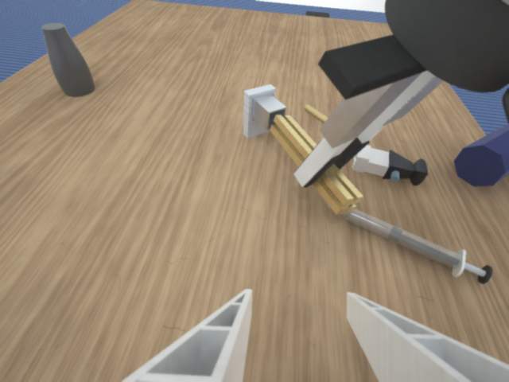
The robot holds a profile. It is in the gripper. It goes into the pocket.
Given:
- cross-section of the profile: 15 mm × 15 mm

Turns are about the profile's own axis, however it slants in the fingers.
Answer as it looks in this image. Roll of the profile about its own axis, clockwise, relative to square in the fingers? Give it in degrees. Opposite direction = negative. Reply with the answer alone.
+14
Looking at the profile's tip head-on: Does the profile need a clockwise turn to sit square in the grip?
yes
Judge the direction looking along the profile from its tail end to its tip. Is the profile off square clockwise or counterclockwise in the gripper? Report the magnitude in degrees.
clockwise, 14 degrees
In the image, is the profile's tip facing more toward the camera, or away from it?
away
